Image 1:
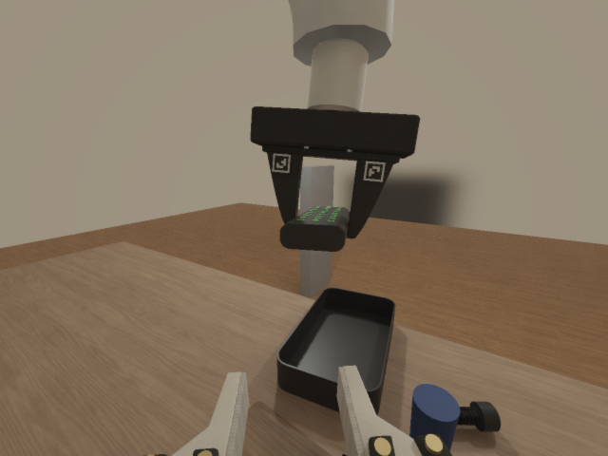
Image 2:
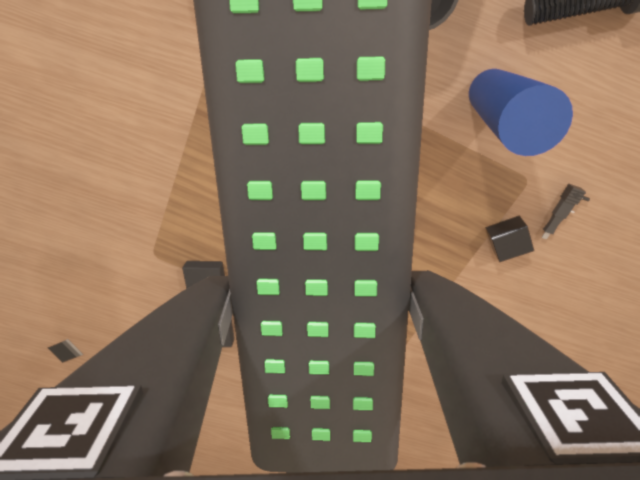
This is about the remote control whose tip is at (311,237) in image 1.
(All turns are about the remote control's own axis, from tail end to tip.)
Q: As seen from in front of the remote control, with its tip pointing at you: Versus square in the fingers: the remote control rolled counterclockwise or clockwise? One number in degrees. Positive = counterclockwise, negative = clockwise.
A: 5
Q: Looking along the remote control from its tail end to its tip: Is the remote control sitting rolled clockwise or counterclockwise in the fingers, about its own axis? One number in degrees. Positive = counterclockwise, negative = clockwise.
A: -5
